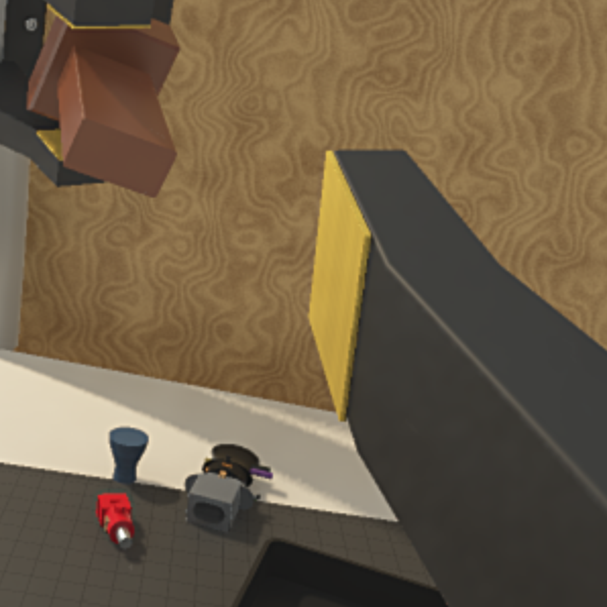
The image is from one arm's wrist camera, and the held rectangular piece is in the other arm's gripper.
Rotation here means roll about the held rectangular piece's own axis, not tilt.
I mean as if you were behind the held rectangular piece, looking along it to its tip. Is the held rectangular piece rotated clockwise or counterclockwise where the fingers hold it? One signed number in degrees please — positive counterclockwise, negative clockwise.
+16

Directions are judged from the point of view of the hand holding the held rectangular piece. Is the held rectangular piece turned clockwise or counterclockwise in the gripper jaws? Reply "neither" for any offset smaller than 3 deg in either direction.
counterclockwise

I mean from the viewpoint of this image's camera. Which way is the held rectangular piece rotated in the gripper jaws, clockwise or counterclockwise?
clockwise

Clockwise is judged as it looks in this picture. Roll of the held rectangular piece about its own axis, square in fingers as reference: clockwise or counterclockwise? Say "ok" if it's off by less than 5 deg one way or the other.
clockwise
